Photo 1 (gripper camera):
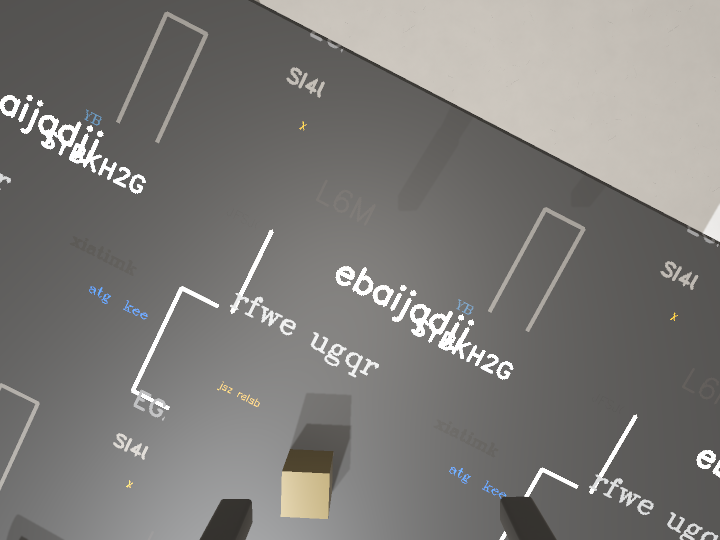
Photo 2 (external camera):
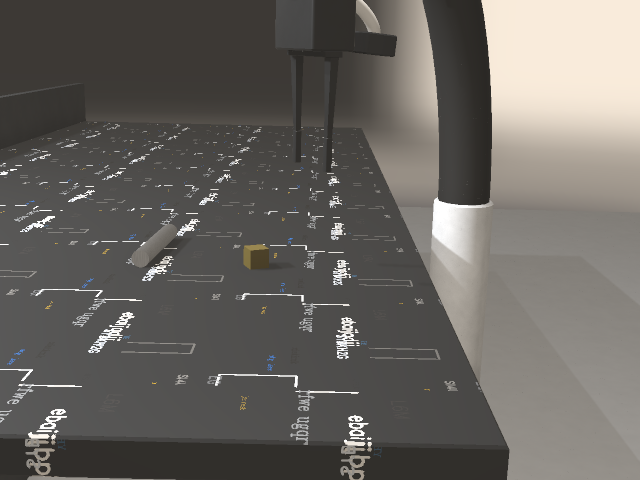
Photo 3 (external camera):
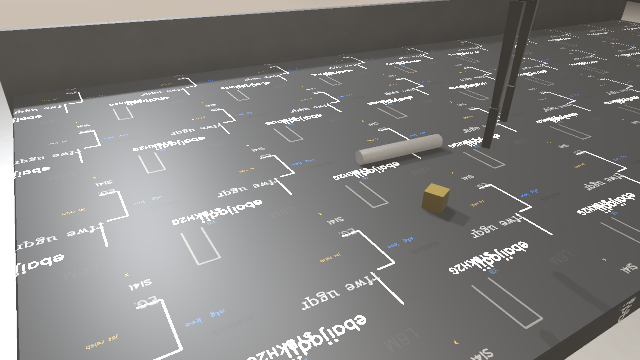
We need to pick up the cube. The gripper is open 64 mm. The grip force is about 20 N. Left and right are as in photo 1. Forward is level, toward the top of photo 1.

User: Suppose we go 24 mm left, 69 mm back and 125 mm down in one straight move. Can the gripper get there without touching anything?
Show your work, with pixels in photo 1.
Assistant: Path of the gripper's tip: (375, 510) to (327, 494)
Height above the table: 117 mm to -8 mm
After 136 mm, a finger hits the table at (392, 500).
Answer: No
